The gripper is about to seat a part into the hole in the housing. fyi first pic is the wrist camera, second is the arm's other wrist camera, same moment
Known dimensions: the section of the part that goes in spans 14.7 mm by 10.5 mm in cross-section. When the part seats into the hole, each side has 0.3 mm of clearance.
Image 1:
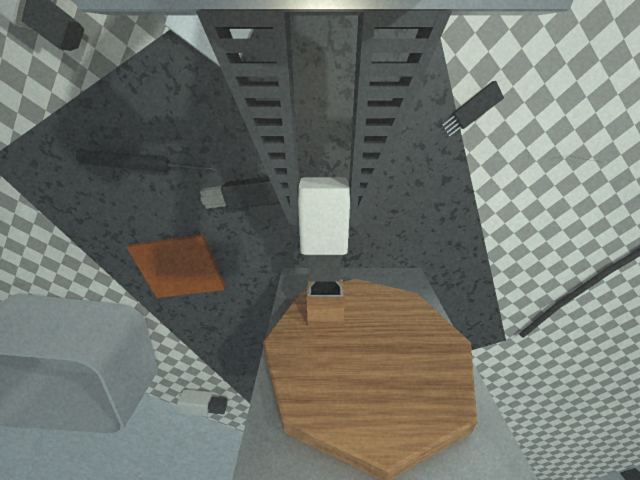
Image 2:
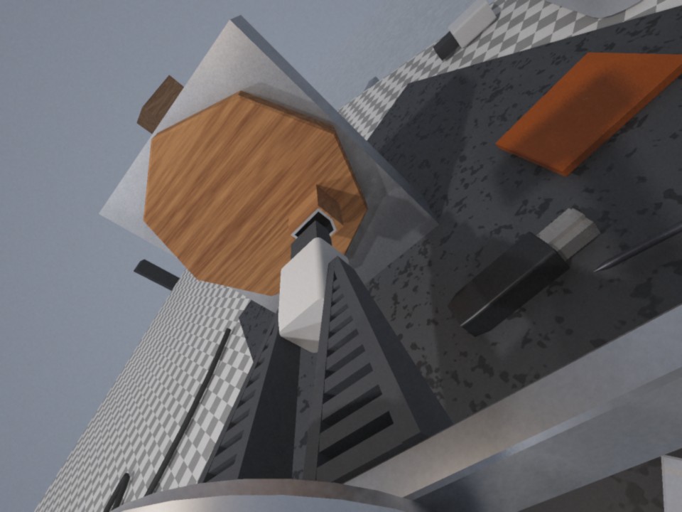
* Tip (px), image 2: [312, 239]
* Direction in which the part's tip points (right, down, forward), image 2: [-0.09, -0.60, 0.80]
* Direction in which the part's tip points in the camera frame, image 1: [0.00, 0.87, 0.49]
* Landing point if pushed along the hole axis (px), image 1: [324, 291]
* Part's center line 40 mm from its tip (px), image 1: [324, 199]
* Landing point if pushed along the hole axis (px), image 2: [312, 225]
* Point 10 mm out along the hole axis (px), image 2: [316, 243]
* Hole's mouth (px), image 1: [325, 288]
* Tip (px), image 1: [324, 275]
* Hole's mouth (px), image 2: [315, 230]
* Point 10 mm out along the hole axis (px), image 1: [325, 272]
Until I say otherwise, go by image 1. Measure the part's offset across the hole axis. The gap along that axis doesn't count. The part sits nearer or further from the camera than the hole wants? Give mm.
Nearer, 3 mm.
